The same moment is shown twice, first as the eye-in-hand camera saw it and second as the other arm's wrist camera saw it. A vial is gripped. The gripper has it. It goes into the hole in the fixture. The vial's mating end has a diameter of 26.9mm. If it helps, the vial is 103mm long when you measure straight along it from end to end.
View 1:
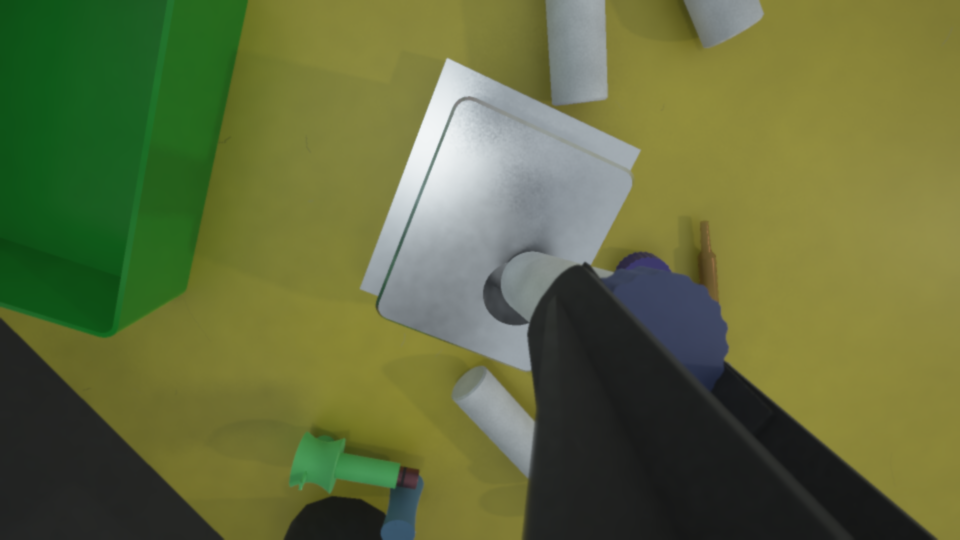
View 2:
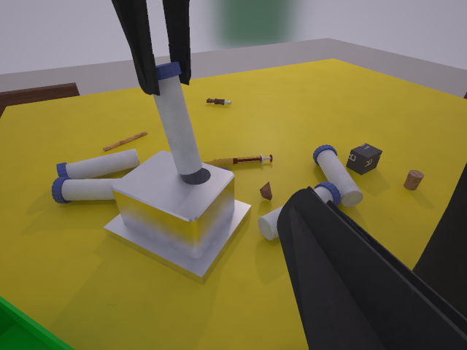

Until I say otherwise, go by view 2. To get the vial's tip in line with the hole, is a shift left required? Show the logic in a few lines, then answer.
Leading end at (190, 169), hole at (196, 175)
Gap along the axis ≈ 4.3 mm
Pushed straight in, it lands at (190, 172)
Its miss has a component of 5.1 px left
Scale that way ≈ 0.95 px/mm
Offset = 5.1 / 0.95 = 5.4 mm
=> No
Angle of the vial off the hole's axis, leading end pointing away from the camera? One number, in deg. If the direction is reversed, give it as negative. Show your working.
If it were straight, the vial would be seen about 55° from end-on
It's seen about 66° from end-on
Its back end leans 66 - 55 = 11° away from the camera, so its leading end points towards the camera
=> -11
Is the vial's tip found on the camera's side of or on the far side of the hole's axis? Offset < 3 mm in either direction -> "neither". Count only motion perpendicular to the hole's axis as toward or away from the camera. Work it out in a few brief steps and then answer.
View 2: leading end at (190, 169), hole at (196, 175)
View 1: leading end at (530, 282), hole at (517, 294)
Let g be the gap along the axis, d the offset away from view 2's camera, and s the offset to the right in view 2
s ≈ -5.3 mm
In view 2 it looks 7.5 mm out along the axis: 0.8 g + 0.59 d + 0.01 s = 7.5
In view 1 it looks 6.9 mm across the axis (right is positive): 1.0 d - 0.01 s = 6.9
Solving: g = 4.4 mm, d = 6.8 mm
=> Far side
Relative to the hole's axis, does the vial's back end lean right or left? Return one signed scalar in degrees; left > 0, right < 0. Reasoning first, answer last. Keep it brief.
Leading end at (190, 169)
50 mm back along its center line: (176, 123)
If it were straight, that would be at (185, 125)
The difference has a component of 8.2 px left
At about 1.06 px/mm, that's 8.2 / 1.06 = 7.7 mm
Its back end leans asin(7.7 / 50) = 9° that way, so its leading end points right
=> 9
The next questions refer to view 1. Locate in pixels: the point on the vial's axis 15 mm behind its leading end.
(540, 287)
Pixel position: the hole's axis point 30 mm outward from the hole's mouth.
(524, 321)
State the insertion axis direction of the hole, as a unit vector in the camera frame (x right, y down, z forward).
[-0.03, -0.31, 0.95]
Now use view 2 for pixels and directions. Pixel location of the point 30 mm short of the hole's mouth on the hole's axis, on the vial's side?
(193, 151)
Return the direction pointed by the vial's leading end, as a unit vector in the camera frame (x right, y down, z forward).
[0.19, 0.87, 0.46]
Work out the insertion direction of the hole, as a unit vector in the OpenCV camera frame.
[0.01, 0.80, 0.60]
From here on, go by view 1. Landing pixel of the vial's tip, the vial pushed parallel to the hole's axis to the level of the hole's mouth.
(529, 279)
